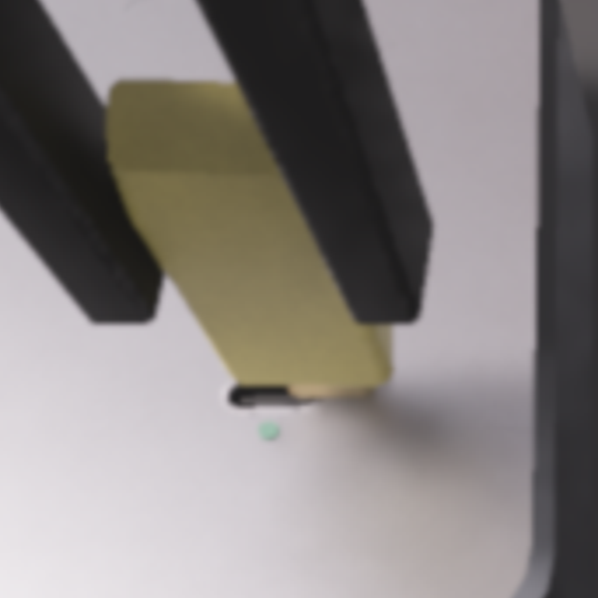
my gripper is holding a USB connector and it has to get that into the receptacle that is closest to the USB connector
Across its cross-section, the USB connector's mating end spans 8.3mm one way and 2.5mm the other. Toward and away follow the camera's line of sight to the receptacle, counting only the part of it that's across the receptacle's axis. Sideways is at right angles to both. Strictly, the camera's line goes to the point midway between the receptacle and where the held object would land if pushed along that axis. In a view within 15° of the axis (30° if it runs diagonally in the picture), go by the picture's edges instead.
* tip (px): (332, 386)
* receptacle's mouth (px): (272, 394)
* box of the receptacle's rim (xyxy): [226, 380, 318, 409]
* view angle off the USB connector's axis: 31.5 degrees
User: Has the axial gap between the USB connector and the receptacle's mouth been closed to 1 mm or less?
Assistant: yes
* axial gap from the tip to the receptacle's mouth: 0.6 mm
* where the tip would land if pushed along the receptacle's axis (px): (335, 390)
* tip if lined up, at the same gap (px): (270, 390)
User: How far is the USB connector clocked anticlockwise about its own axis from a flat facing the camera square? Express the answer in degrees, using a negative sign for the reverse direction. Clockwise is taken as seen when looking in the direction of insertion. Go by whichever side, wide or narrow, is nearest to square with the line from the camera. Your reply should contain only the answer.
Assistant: -23.4
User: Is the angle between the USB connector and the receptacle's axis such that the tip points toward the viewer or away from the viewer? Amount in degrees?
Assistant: away, 11.5 degrees
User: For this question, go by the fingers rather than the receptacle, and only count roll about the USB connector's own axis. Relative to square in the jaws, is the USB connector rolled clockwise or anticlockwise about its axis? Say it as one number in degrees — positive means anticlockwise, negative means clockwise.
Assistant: +4.1
